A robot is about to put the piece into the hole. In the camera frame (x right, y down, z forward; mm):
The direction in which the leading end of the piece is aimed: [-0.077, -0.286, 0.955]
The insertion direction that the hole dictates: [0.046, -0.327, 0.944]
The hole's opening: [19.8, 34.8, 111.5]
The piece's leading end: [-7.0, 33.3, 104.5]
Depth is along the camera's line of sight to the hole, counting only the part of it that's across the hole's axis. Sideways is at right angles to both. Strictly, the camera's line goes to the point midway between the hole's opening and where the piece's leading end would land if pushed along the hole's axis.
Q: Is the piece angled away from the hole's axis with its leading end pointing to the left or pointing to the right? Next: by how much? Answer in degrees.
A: left, 7.1 degrees
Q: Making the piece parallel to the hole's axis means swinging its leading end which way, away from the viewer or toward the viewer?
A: toward
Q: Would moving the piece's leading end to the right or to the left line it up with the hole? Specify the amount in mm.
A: right, 26.3 mm
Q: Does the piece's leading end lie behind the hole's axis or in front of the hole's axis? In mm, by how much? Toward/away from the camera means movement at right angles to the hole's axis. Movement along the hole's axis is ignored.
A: in front, 4.6 mm
